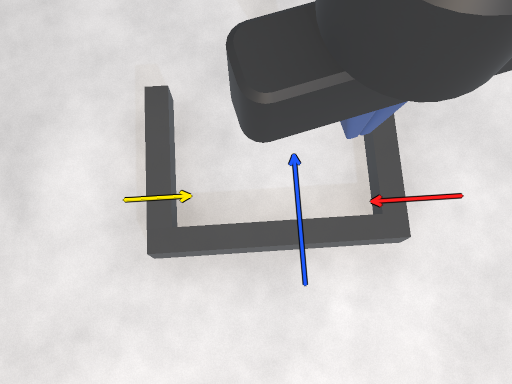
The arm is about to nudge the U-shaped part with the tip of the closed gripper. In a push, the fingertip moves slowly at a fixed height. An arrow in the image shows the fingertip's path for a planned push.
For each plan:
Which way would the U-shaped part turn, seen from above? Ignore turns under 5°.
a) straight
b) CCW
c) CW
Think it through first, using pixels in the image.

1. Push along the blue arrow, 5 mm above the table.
Center of mass: (274, 190)
Path: (305, 284) to (294, 155)
Looking along the push, its line passes 16 mm right of the center of mass.
Pushing on the right turns it counterclockwise.
Answer: b
